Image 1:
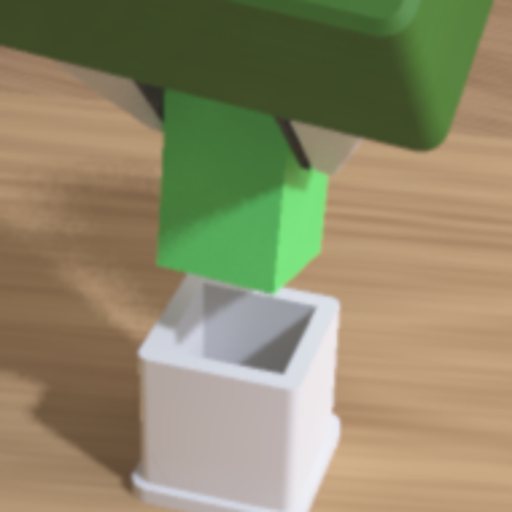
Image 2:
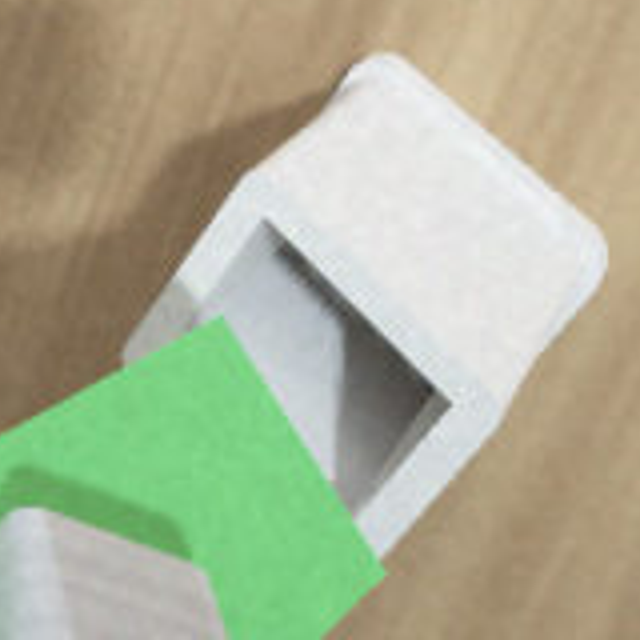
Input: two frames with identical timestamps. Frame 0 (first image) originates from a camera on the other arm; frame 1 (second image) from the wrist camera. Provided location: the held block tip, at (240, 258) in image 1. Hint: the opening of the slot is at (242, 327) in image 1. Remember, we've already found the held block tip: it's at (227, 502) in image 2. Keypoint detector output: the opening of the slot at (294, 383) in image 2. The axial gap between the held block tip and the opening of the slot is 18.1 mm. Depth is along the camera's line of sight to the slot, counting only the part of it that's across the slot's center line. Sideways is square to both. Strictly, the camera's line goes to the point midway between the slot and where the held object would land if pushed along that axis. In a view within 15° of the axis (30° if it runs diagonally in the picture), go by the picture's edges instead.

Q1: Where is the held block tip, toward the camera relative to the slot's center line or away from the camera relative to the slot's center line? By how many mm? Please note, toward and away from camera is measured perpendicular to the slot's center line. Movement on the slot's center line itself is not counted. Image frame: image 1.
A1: 2.2 mm toward

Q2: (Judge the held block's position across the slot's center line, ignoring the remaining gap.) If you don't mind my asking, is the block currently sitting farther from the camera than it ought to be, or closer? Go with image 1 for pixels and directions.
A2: closer

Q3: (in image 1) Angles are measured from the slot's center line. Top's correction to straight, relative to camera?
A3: 9° toward the camera.

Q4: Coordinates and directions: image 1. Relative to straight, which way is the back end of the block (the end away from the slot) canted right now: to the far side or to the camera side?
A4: Far side

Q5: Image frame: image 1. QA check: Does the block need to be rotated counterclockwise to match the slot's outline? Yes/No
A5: Yes

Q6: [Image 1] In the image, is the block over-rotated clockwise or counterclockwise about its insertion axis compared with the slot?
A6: clockwise

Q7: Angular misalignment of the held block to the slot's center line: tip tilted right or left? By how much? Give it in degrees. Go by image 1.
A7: 3 degrees left

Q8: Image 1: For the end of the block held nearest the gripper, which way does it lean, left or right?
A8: right

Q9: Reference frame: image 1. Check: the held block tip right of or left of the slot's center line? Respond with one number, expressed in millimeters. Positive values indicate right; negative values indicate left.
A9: -0.6
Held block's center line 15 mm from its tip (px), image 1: (245, 187)
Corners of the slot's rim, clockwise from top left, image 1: (203, 282), (318, 306), (284, 375), (162, 349)
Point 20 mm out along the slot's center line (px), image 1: (244, 245)
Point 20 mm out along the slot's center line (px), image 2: (200, 494)
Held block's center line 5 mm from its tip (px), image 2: (194, 526)
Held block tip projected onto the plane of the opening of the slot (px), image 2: (310, 400)
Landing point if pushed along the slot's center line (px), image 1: (238, 333)
